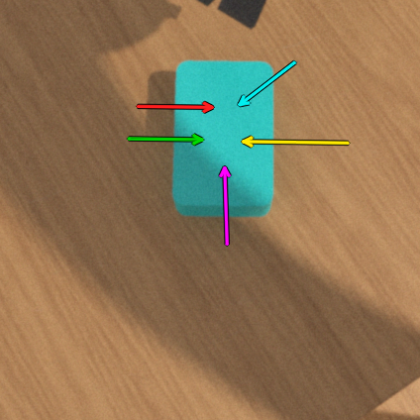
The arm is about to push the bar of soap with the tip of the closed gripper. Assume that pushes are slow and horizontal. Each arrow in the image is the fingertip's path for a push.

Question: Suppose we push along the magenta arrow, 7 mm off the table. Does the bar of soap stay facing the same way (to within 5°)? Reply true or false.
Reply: true
